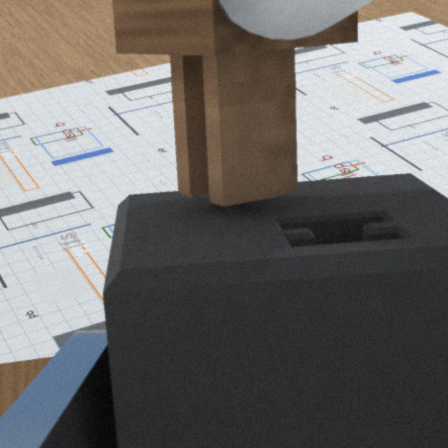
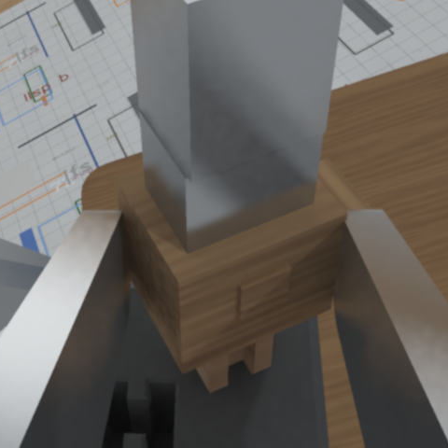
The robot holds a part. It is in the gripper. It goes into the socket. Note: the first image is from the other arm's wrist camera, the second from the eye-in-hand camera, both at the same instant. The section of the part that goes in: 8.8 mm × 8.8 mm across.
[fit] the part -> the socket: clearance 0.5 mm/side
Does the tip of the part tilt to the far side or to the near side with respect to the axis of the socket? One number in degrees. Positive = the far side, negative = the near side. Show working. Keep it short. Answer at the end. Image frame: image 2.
Tip at (224,354)
50 mm back along its center line: (231,59)
If it were straight, that would be at (226,55)
The difference has a component of 4.1 px to the near side
At about 7.09 px/mm, that's 4.1 / 7.09 = 0.6 mm
Its tail end leans asin(0.6 / 50) = 1° that way, so its tip points to the far side
Answer: 1
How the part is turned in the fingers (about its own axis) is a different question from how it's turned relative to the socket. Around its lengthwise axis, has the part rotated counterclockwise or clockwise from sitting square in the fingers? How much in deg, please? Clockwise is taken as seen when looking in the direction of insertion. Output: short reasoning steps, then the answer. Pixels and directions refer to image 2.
Across its tip, its midline runs from (195,366) to (252,341)
Square in the fingers, that would run from (192,353) to (256,355)
So it's rolled about 28° counterclockwise
Answer: 28° counterclockwise
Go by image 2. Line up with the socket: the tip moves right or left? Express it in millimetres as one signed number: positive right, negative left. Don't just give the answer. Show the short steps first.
Tip at (224,354), socket at (136,414)
Gap along the axis ≈ 1.5 mm
Pushed straight in, it lands at (224,360)
Its miss has a component of 91.3 px right
Scale that way ≈ 7.69 px/mm
Offset = 91.3 / 7.69 = 11.9 mm
Answer: -11.9
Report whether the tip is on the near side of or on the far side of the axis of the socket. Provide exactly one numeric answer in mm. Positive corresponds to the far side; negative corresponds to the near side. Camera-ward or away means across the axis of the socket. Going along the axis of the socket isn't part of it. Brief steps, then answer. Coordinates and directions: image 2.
Image 2: tip at (224,354), socket at (136,414)
Image 1: tip at (237,193), socket at (339,227)
Let g be the gap along the axis, d the offset away from image 2's camera, and s the offset to the right in image 2
s ≈ 11.9 mm
In image 2 it looks 5.9 mm out along the axis: 0.47 g + 0.88 d - 0.1 s = 5.9
In image 1 it looks 3.8 mm out along the axis: 0.97 g - 0.07 d + 0.24 s = 3.8
Solving: g = 1.5 mm, d = 7.3 mm
Answer: 7.3
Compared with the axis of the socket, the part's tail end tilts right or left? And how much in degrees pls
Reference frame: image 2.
0°
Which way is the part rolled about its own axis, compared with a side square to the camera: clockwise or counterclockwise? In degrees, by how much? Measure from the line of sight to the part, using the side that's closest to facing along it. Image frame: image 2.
29° counterclockwise
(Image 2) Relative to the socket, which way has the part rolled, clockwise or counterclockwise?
counterclockwise
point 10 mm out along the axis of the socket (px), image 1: (337,116)
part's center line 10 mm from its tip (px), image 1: (232,93)
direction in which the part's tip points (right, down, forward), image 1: [0.06, 0.95, 0.30]
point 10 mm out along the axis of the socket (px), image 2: (130,373)
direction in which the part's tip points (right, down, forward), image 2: [0.07, 0.68, 0.73]
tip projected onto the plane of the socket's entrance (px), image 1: (237,208)
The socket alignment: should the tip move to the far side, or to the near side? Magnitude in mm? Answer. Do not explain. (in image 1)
10.0 mm to the near side
